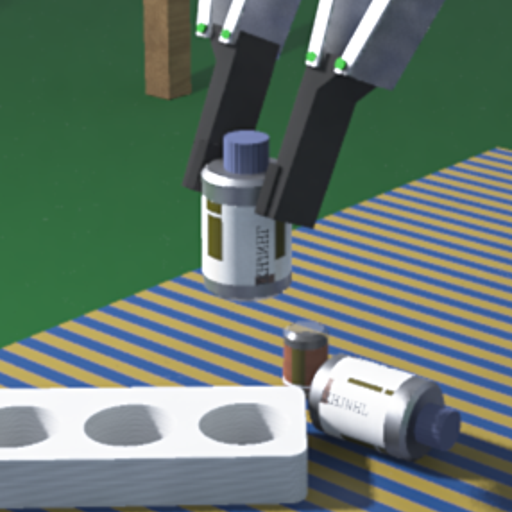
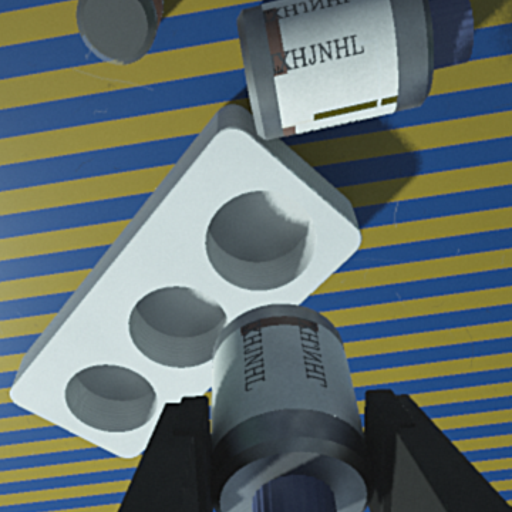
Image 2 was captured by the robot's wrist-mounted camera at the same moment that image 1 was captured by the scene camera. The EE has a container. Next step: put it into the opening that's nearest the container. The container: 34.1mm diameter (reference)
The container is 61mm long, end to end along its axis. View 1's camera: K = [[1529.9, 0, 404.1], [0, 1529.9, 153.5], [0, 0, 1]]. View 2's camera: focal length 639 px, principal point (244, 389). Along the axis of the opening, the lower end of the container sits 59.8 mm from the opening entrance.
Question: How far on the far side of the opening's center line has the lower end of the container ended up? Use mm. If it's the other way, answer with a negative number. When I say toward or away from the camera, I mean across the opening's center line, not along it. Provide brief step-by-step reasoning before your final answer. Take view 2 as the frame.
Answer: View 2: leading end at (277, 353), opening at (260, 243)
View 1: leading end at (247, 286), opening at (244, 423)
Let g be the gap along the axis, d the offset away from view 2's camera, and s the offset to the right in view 2
s ≈ 1.8 mm
In view 2 it looks 28.3 mm out along the axis: 0.48 g + 0.88 d - 0.01 s = 28.3
In view 1 it looks 52.6 mm out along the axis: 0.89 g - 0.33 d - 0.32 s = 52.6
Solving: g = 59.6 mm, d = -0.3 mm
=> -0.3
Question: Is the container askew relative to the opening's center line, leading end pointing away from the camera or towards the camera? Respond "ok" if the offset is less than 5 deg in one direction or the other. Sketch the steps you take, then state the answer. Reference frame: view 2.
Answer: Leading end at (277, 353)
50 mm back along its center line: (293, 506)
If it were straight, that would be at (293, 504)
The difference has a component of 1.4 px away from the camera
At about 3.08 px/mm, that's 1.4 / 3.08 = 0.5 mm
Its back end leans asin(0.5 / 50) = 1° that way, so its leading end points towards the camera
=> ok
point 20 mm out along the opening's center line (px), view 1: (244, 378)
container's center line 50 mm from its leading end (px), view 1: (246, 164)
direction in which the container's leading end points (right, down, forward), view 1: [-0.02, 0.95, 0.31]
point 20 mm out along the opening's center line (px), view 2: (263, 275)
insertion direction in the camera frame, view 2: [-0.02, -0.66, 0.75]
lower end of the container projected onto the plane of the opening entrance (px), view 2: (266, 242)
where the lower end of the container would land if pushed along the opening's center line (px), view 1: (248, 424)
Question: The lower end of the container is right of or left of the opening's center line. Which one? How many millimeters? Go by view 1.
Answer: right, 1.5 mm
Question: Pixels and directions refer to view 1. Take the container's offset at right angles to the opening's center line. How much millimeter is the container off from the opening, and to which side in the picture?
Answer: 1.5 mm to the right
